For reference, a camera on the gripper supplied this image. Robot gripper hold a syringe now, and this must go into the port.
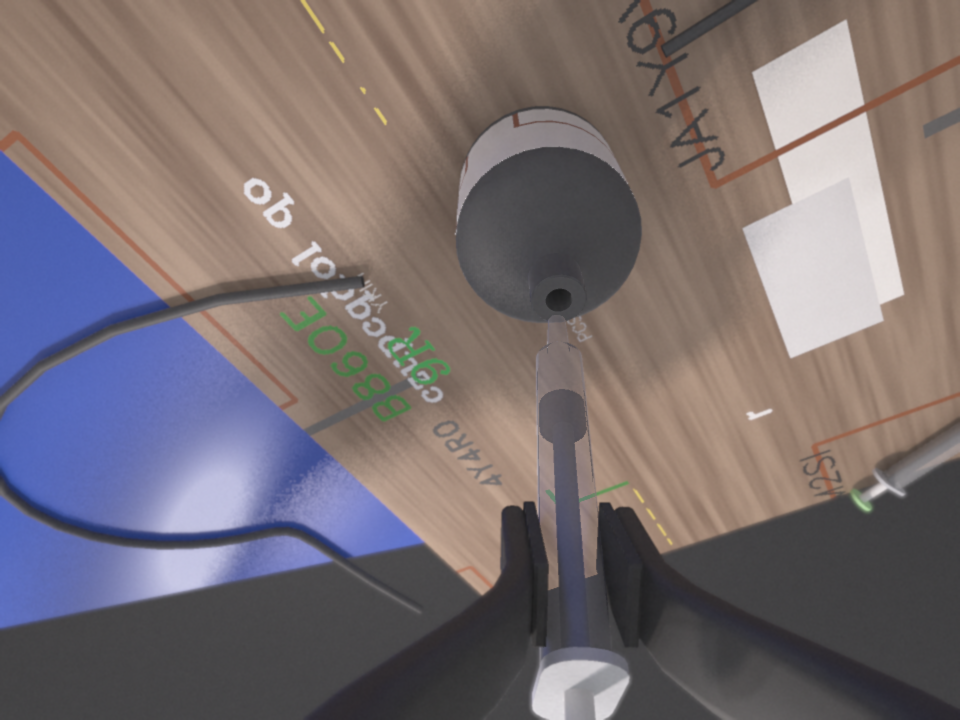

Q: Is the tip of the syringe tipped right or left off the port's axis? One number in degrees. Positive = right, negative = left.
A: +4
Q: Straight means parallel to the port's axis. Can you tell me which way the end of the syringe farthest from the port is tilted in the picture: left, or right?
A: Left
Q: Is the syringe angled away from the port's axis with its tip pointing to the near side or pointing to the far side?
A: near side
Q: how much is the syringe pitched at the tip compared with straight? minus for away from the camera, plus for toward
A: +2°
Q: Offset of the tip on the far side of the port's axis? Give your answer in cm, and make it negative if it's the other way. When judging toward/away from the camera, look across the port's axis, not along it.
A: -0.11
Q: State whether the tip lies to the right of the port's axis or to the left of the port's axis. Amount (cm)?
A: left, 0.14 cm
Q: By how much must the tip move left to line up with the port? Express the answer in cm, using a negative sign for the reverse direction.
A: -0.14
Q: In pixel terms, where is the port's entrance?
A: [559, 300]
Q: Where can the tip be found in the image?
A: [556, 321]
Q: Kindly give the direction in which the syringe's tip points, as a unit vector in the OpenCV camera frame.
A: [0.06, -0.64, 0.76]
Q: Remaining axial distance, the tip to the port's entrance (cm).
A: 1.04 cm
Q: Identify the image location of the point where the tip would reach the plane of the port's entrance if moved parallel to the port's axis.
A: [552, 297]
